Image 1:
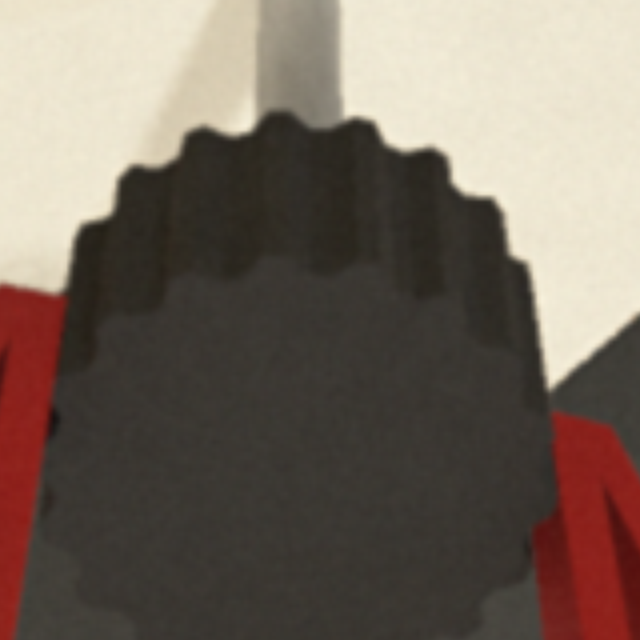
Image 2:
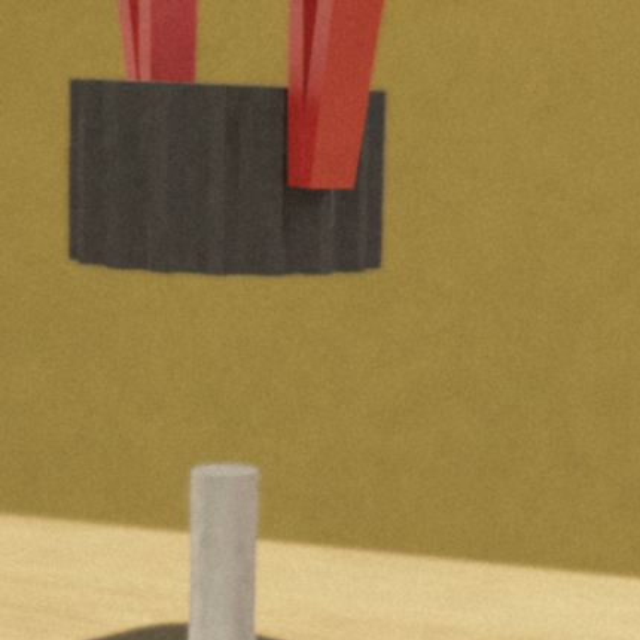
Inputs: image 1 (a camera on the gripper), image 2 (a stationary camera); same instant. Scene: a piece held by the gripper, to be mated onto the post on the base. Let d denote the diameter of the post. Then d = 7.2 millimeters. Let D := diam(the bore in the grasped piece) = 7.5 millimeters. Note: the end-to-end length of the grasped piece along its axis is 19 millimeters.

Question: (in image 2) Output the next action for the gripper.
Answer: It's lined up and straight, so slide it straight on.
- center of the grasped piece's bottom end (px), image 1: (296, 321)
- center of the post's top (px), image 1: (298, 162)
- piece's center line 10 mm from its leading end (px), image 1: (295, 402)
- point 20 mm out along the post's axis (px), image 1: (296, 298)
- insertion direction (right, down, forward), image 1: [0.00, -0.45, 0.89]
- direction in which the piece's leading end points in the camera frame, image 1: [0.00, -0.45, 0.89]
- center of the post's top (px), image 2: (224, 470)
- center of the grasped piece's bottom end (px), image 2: (227, 261)
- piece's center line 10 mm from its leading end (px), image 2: (229, 169)
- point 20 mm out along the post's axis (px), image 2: (227, 289)
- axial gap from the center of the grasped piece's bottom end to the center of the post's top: 23.0 mm
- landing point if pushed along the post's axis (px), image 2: (224, 470)
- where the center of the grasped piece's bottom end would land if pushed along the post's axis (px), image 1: (298, 162)
